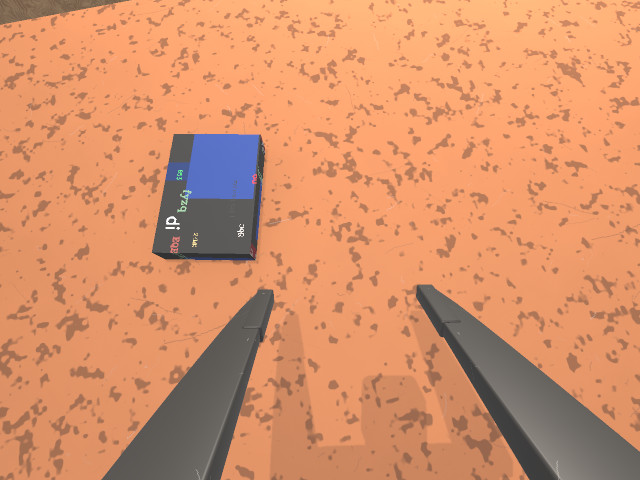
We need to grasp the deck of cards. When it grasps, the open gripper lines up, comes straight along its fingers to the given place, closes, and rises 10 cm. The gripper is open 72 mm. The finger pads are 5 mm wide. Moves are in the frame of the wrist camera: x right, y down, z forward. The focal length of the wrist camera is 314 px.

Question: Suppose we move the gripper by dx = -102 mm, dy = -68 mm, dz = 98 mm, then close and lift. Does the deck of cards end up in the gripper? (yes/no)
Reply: no

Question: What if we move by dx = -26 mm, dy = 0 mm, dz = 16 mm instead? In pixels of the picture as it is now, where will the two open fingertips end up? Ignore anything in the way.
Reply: (231, 290) and (360, 286)

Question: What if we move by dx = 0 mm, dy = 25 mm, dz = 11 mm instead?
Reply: (276, 338) and (410, 334)

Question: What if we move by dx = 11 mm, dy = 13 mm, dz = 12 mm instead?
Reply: (297, 315) and (429, 311)

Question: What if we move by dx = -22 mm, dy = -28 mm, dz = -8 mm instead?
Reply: (226, 241) and (376, 236)
